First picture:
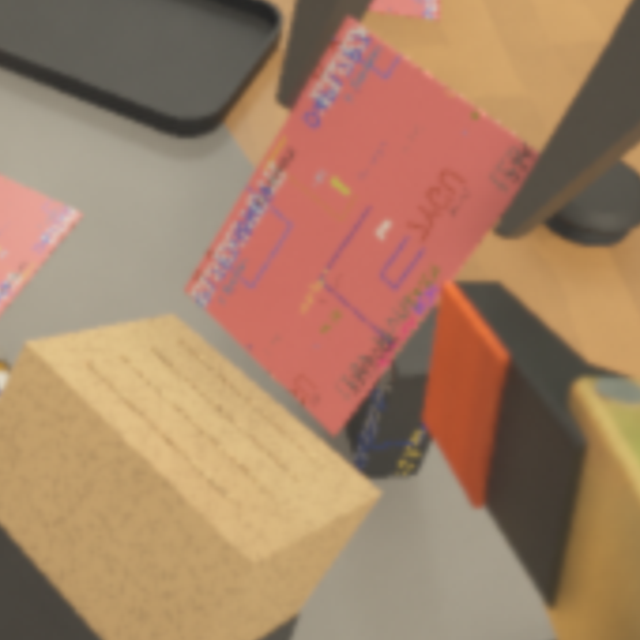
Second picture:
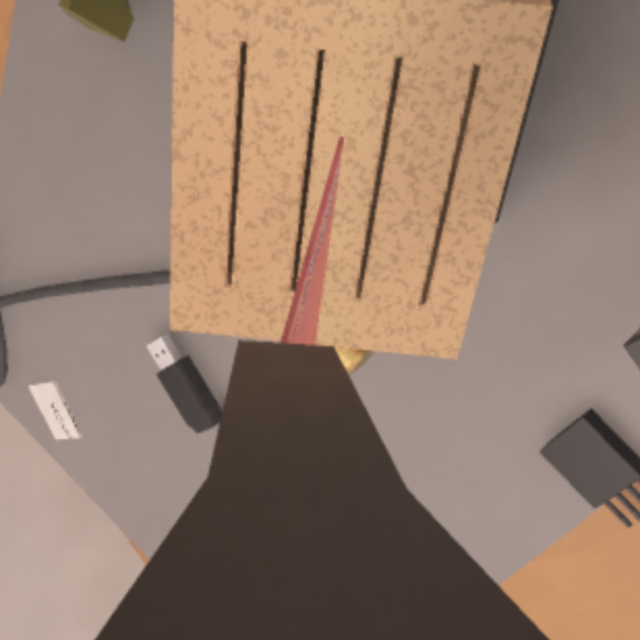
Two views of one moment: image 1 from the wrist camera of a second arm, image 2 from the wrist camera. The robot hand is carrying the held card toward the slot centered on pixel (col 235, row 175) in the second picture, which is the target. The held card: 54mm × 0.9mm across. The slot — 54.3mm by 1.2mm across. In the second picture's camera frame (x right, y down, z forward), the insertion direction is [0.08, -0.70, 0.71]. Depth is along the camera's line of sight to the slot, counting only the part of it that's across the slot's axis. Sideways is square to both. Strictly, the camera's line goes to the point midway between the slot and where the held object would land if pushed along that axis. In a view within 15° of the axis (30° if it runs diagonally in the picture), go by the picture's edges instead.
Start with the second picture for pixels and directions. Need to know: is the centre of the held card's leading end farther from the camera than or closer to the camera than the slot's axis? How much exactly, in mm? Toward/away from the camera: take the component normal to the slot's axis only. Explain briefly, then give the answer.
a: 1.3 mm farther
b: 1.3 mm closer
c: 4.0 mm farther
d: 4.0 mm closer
The second picture: tip at (324, 263), slot at (235, 175)
The first picture: tip at (256, 359), slot at (159, 430)
Let g be the gap along the axis, d the offset away from the second picture's camera, and s the offset to the right in the second picture
s ≈ 20.0 mm
In the second picture it looks 12.5 mm out along the axis: 0.46 g + 0.88 d - 0.09 s = 12.5
In the first picture it looks 28.5 mm out along the axis: 0.87 g - 0.2 d + 0.45 s = 28.5
Solving: g = 23.3 mm, d = 4.0 mm
=> c

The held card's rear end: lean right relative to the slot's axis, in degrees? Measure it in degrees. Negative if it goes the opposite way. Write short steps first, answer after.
Tip at (324, 263)
20 mm back along its center line: (307, 327)
If it were straight, that would be at (321, 322)
The difference has a component of 12.8 px left
At about 5.47 px/mm, that's 12.8 / 5.47 = 2.3 mm
Its rear end leans asin(2.3 / 20) = 7° that way, so its tip points right
=> -7

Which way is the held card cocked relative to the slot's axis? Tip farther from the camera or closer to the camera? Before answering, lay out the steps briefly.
Tip at (324, 263)
20 mm back along its center line: (307, 327)
If it were straight, that would be at (321, 322)
The difference has a component of 7.5 px farther from the camera
At about 4.57 px/mm, that's 7.5 / 4.57 = 1.6 mm
Its rear end leans asin(1.6 / 20) = 5° that way, so its tip points closer to the camera
=> Closer

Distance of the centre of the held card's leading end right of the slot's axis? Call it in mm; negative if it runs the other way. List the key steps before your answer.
Tip at (324, 263), slot at (235, 175)
Gap along the axis ≈ 23.4 mm
Pushed straight in, it lands at (327, 204)
Its miss has a component of 94.5 px right
Scale that way ≈ 4.72 px/mm
Offset = 94.5 / 4.72 = 20.0 mm
=> 20.0
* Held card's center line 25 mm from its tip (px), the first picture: (304, 287)
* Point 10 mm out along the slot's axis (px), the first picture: (177, 400)
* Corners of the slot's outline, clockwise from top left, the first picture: (88, 365), (91, 365), (236, 502), (234, 503)
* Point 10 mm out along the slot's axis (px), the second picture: (231, 199)
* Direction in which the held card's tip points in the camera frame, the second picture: [0.21, -0.74, 0.64]
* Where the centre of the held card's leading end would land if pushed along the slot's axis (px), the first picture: (213, 427)
